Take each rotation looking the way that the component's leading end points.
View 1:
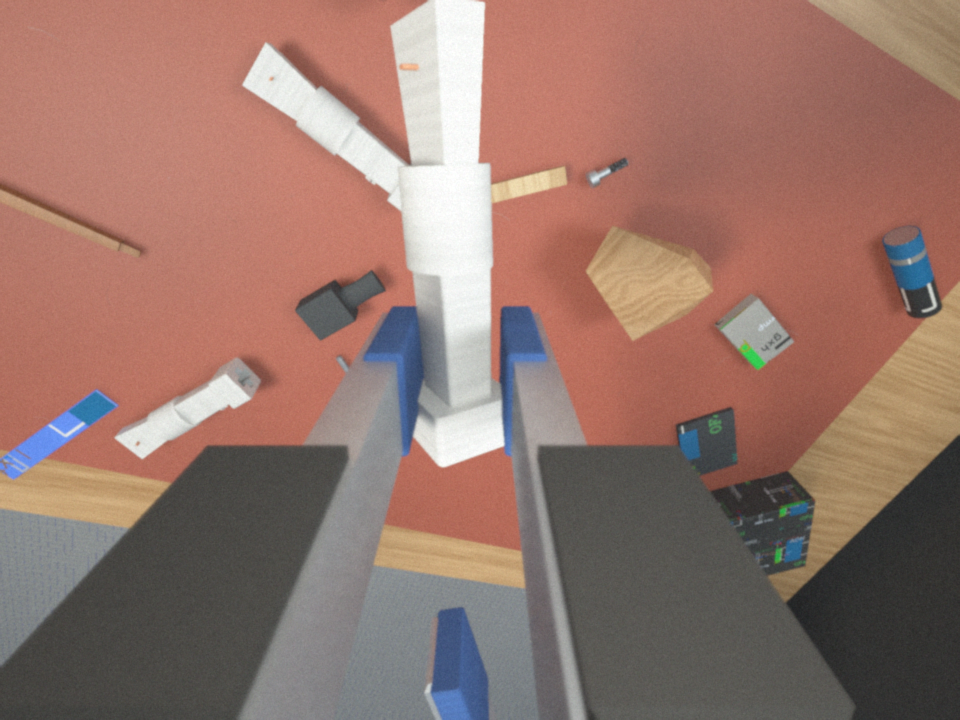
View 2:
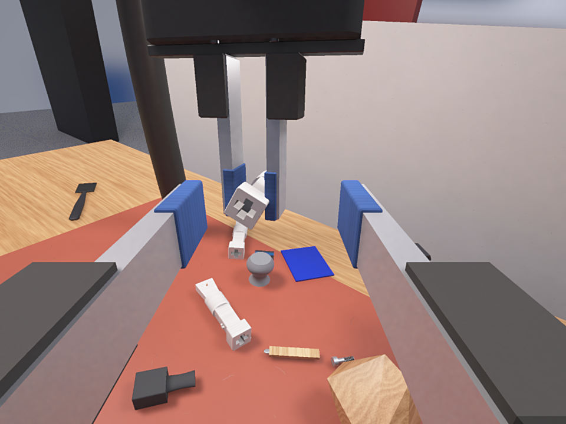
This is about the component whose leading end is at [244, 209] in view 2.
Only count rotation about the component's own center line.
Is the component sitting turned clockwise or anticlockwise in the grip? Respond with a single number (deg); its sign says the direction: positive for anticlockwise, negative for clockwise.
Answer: +30
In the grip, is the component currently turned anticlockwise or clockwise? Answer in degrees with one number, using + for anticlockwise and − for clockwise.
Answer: +30
